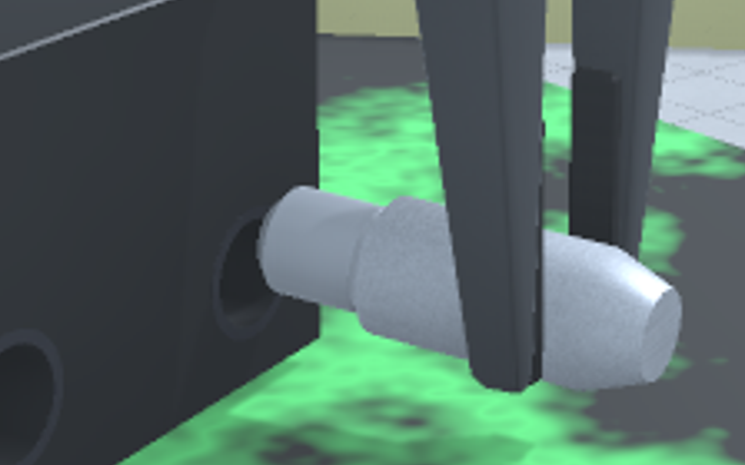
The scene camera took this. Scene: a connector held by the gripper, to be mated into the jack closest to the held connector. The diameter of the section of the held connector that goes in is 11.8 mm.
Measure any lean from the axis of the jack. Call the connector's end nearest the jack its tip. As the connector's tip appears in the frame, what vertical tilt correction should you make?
Tip tilted down
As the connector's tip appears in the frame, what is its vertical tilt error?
Tip tilted up
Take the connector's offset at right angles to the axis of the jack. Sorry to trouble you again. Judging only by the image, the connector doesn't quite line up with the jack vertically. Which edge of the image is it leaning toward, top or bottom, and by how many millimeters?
Top, 4.5 mm
